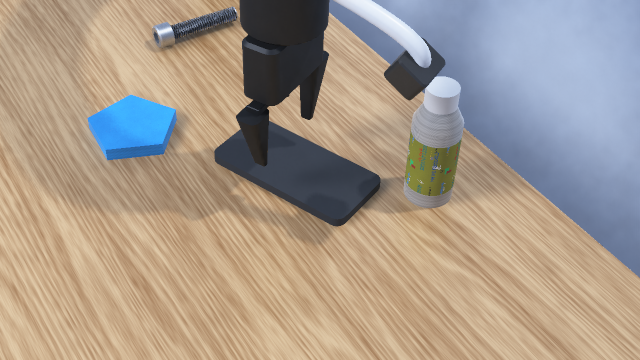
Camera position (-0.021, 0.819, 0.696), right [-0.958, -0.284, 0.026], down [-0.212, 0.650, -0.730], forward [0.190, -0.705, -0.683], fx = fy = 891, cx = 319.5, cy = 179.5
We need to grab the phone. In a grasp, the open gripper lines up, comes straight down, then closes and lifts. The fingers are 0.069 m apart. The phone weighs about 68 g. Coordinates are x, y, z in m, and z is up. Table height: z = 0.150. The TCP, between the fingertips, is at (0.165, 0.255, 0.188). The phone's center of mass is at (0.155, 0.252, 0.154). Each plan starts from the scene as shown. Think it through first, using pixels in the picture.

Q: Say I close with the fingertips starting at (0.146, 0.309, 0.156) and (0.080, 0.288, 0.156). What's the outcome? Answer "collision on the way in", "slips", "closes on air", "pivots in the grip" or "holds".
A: Open fingertips: (285, 212) and (366, 212)
Their height above the table: 0.006 m
Way in: clear.
The fingers overlap it by 0.003 m from their tips.
They meet a corner or a slope.
That's too steep for friction to hold.
Answer: slips

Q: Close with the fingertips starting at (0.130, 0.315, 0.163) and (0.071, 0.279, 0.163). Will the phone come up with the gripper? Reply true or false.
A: Open fingertips: (301, 215) and (380, 201)
Their height above the table: 0.013 m
Way in: clear.
Between the pads: nothing. They close 0.004 m short of it.
Answer: false

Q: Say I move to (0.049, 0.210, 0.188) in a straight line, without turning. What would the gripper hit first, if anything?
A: Path of the gripper's tip: (284, 139) to (424, 135)
Height above the table: 0.038 m to 0.038 m
After 0.111 m, the body of the gripper hits the bottle at (426, 90).
Answer: The bottle
